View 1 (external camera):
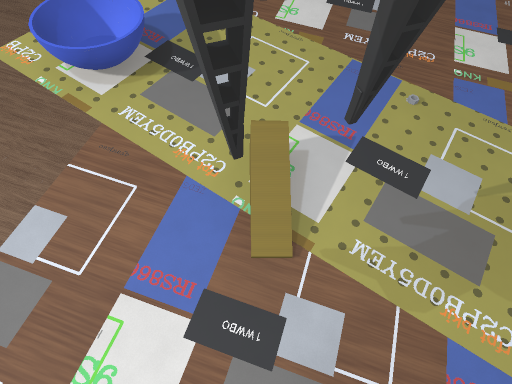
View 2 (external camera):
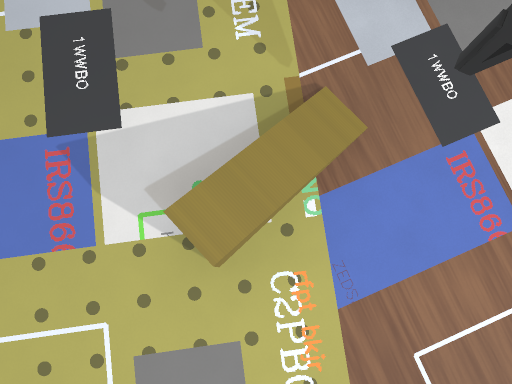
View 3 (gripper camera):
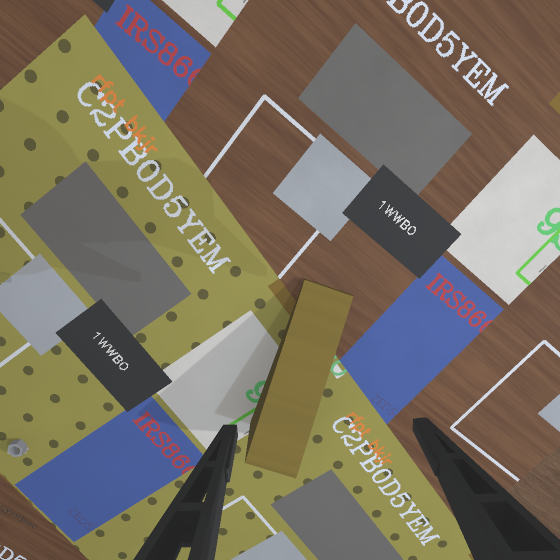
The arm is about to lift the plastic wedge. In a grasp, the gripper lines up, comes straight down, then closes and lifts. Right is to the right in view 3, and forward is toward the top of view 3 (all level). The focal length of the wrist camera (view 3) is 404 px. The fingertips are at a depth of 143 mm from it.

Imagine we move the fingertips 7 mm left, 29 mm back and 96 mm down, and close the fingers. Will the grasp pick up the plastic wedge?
Yes
